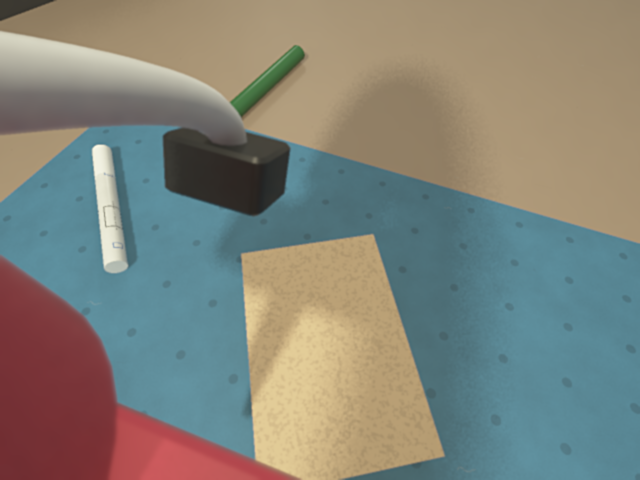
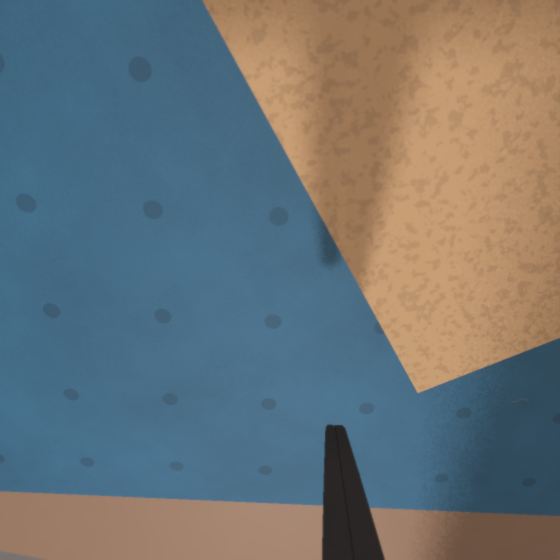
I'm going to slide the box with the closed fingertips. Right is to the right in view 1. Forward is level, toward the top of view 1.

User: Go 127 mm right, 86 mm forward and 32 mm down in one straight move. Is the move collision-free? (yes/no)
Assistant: no
